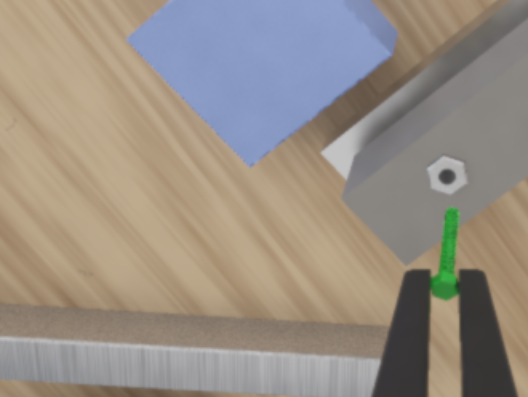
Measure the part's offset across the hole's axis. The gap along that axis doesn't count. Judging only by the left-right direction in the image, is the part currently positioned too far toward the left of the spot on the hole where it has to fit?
No
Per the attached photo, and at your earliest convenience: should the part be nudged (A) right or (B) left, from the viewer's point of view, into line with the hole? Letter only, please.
B
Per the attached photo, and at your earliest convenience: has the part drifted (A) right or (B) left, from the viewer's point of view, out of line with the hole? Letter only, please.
A
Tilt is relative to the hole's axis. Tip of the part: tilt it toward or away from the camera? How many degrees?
Away, 9°
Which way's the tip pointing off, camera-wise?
Toward the camera.
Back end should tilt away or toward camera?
toward
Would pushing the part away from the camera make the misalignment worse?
Yes
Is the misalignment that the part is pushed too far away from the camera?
Yes
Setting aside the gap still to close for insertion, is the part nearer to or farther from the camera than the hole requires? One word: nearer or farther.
farther
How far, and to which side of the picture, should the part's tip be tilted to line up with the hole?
5° to the left
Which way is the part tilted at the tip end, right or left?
Right
